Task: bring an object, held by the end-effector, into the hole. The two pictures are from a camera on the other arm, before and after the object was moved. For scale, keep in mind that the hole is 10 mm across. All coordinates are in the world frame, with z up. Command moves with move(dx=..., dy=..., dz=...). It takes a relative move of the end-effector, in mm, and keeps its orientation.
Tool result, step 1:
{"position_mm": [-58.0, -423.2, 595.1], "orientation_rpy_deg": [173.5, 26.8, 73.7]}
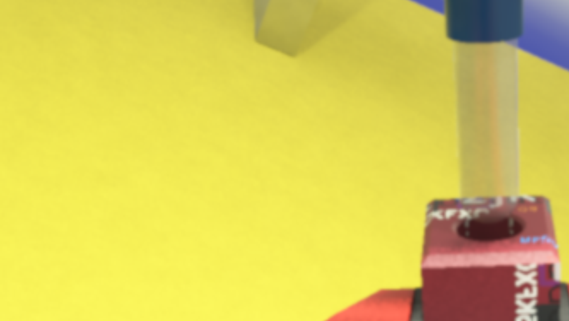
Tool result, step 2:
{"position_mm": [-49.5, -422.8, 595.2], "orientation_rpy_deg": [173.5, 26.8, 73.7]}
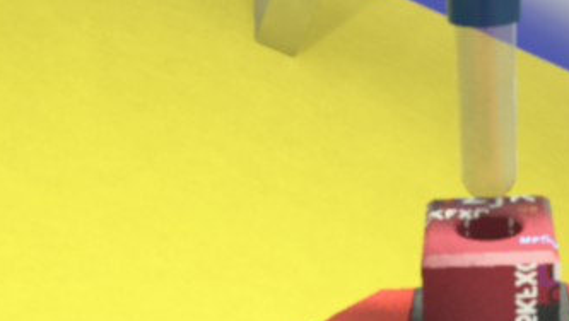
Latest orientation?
[173.5, 26.8, 73.7]
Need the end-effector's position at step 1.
[-58.0, -423.2, 595.1]
